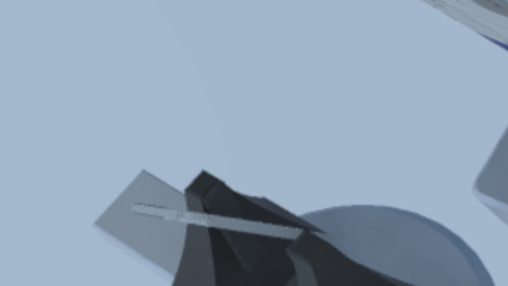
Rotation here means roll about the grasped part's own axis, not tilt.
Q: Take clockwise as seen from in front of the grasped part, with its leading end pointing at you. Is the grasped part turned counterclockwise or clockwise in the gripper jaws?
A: counterclockwise

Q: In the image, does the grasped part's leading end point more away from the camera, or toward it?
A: toward

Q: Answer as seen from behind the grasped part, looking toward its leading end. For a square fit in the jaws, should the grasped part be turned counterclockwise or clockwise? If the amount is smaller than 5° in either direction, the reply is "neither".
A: counterclockwise

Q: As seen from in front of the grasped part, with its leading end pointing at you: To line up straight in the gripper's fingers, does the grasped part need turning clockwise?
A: yes

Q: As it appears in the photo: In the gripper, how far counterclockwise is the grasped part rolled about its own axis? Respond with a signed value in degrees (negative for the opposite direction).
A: +17.9
